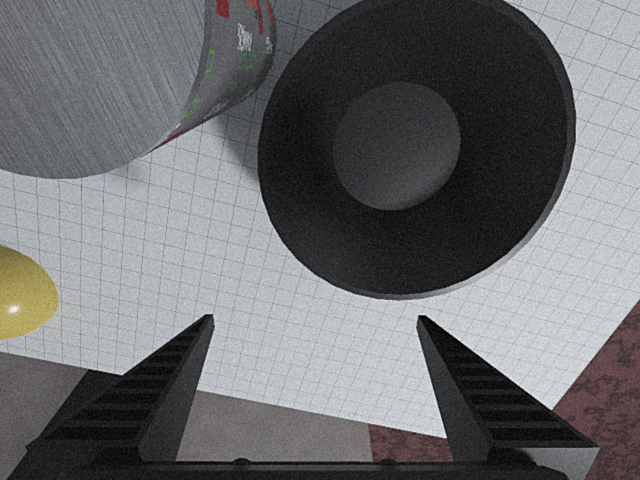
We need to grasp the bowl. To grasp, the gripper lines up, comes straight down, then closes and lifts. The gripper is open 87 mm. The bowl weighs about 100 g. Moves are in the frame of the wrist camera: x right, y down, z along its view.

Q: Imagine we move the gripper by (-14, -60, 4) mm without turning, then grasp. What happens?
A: It swings in the fingers, since they grip too far from its center of mass.
